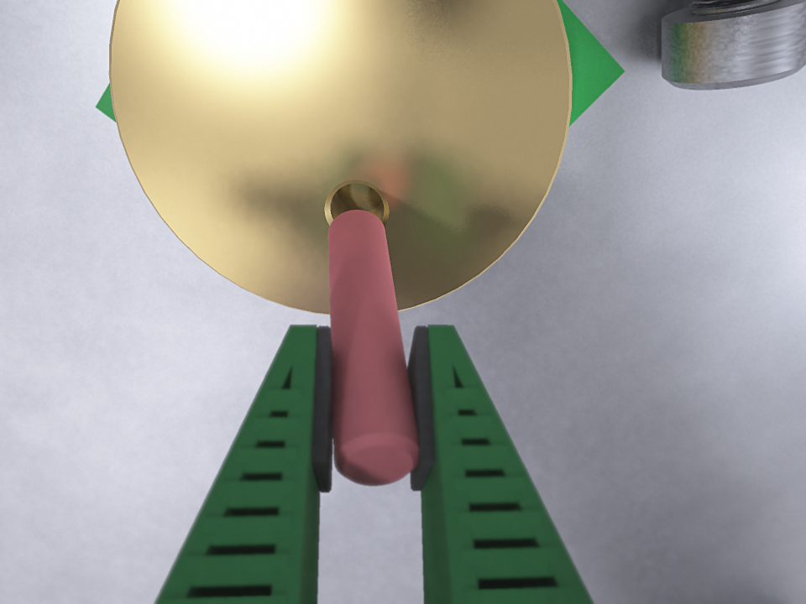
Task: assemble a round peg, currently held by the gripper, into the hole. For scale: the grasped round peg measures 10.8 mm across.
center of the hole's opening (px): x=356, y=211
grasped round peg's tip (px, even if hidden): x=356, y=231
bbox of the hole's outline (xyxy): [329, 185, 383, 236]
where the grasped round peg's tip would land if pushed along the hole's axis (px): x=359, y=213
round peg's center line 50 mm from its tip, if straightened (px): x=326, y=397

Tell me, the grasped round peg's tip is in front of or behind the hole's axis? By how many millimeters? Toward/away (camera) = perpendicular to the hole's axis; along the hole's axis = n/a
0 mm

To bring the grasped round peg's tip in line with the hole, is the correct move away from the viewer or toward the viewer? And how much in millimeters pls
0 mm

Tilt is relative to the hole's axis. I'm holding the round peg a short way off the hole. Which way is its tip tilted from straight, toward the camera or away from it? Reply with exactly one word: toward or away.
toward

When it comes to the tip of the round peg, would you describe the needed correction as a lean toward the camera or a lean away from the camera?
Away

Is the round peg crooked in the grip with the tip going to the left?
yes
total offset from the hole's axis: 1 mm
